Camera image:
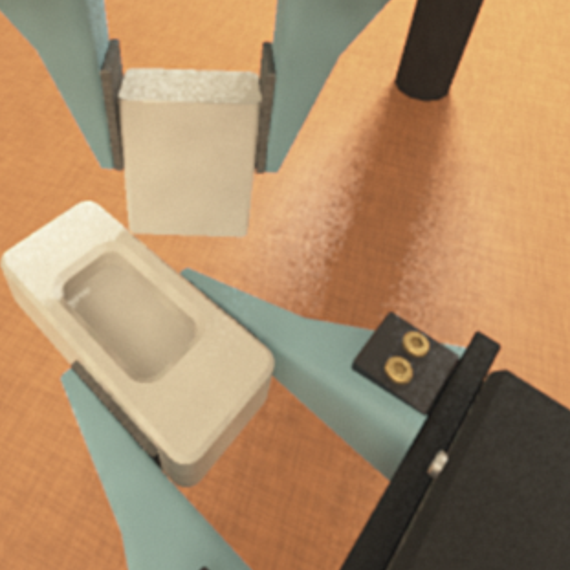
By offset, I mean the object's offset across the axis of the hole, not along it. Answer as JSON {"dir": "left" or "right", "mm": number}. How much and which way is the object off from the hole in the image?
{"dir": "right", "mm": 18}
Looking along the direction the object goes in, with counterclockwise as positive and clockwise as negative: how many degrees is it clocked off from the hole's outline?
41.8°
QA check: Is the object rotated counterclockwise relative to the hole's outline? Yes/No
Yes
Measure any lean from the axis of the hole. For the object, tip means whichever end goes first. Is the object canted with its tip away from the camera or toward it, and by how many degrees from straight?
Tip toward the camera, 5.9°
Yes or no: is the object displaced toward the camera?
No
